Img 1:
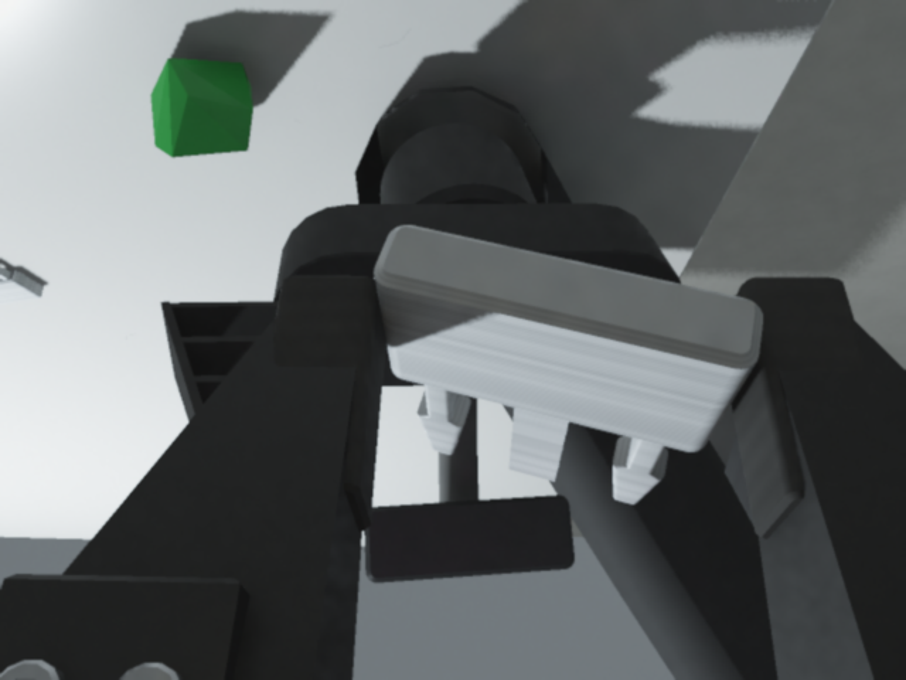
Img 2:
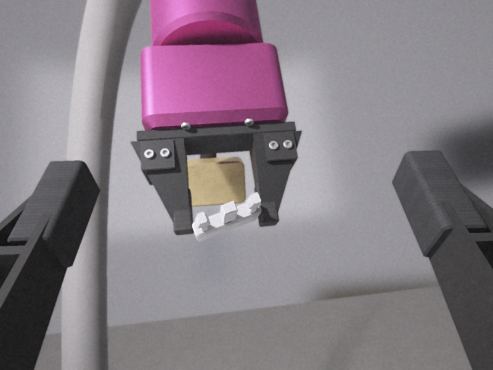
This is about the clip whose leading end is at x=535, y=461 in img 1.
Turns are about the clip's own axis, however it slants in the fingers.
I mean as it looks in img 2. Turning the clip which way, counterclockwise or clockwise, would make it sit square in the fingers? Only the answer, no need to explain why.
Clockwise

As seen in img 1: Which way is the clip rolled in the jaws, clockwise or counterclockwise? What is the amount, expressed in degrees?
Clockwise, 15°

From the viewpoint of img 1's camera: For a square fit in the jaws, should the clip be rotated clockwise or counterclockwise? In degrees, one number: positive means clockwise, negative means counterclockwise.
-15
